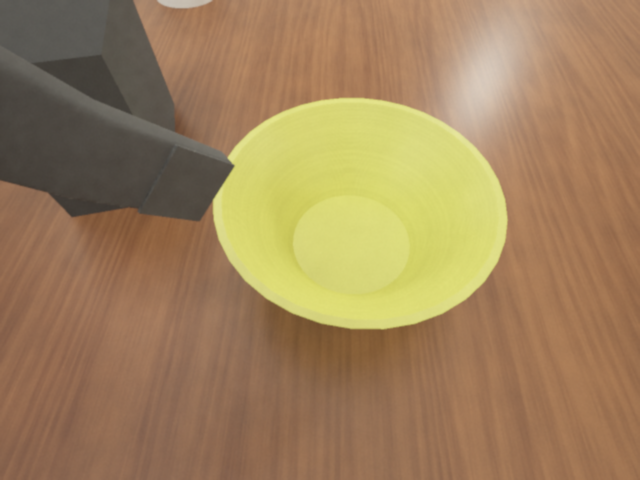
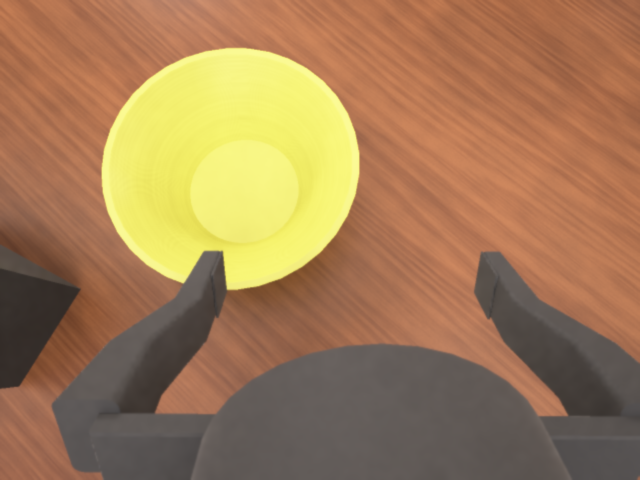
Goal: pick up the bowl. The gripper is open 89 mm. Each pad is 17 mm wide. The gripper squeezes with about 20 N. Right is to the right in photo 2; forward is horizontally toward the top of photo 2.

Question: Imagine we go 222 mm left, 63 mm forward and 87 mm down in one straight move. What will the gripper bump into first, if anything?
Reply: The block
